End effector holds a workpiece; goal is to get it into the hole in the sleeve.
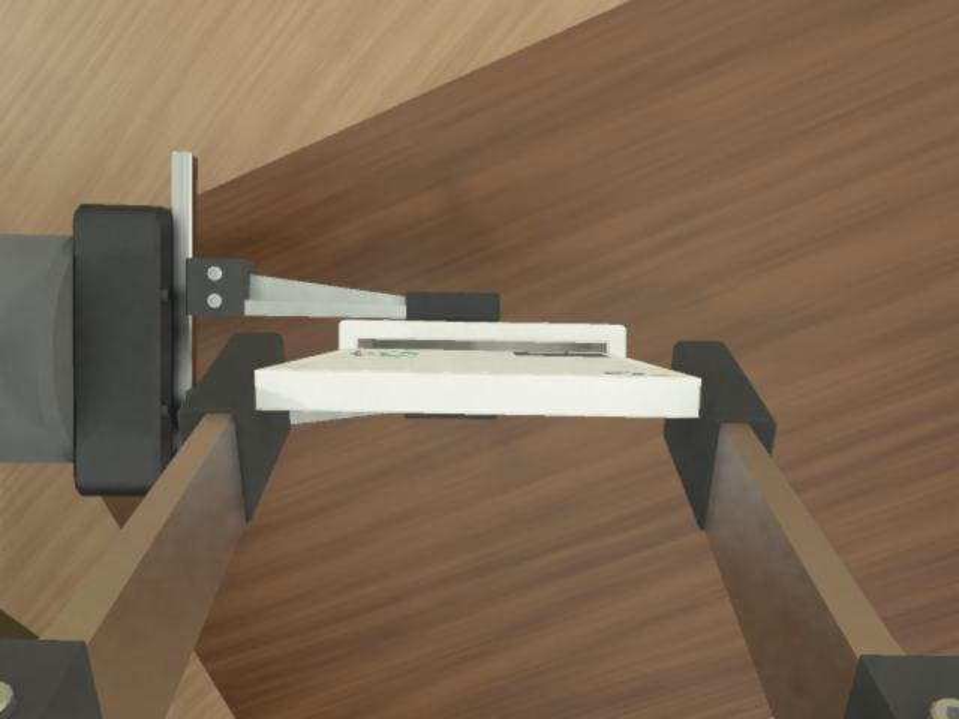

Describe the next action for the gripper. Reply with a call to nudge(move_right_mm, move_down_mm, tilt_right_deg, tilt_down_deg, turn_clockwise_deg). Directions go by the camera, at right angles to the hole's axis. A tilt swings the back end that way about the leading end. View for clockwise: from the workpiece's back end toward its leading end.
nudge(1.1, 0.6, 0, 0, 0)
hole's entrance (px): [482, 359]
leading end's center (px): [478, 362]
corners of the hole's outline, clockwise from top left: [357, 338], [607, 343], [606, 380], [357, 375]
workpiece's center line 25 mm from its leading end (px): [478, 368]
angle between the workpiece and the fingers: 21 degrees
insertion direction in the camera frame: [0.00, -0.05, 1.00]
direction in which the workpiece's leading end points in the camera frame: [0.00, -0.05, 1.00]
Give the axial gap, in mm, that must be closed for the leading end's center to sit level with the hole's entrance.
Unclear from nearly end-on: about 8 to 34 mm. A look from the side would help.
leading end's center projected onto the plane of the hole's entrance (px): [478, 357]
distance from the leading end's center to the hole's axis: 1 mm
